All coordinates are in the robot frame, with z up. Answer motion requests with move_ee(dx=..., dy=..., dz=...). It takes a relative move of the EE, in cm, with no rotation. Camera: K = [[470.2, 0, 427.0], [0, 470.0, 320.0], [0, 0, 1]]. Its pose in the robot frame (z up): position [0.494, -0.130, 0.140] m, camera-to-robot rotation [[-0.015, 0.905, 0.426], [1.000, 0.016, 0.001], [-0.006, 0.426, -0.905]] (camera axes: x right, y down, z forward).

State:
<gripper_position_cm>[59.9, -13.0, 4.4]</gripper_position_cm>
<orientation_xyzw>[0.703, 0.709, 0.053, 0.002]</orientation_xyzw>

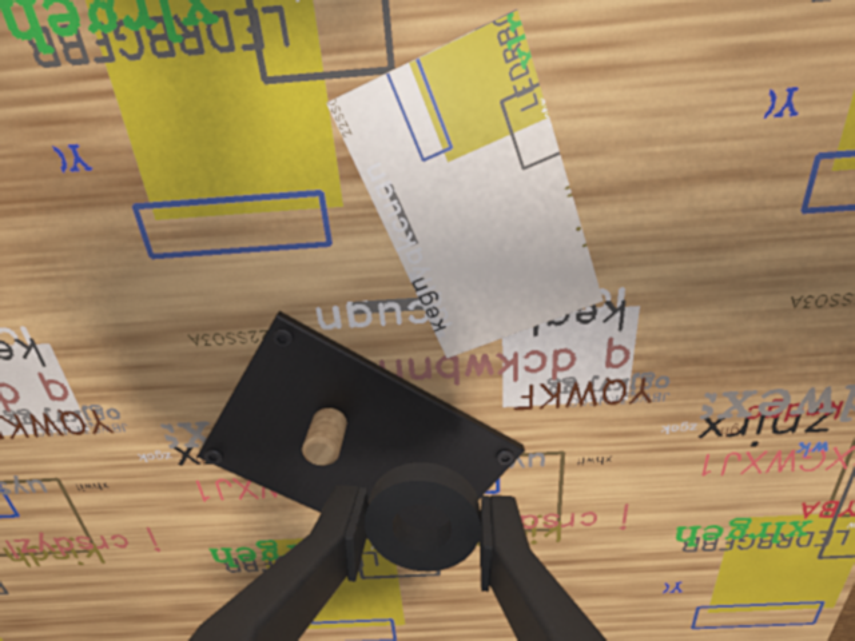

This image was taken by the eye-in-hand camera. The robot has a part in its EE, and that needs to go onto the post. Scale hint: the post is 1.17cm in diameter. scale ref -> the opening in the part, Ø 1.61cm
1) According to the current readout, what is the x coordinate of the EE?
59.9
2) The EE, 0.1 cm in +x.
move_ee(dx=0.1, dy=0.0, dz=0.0)
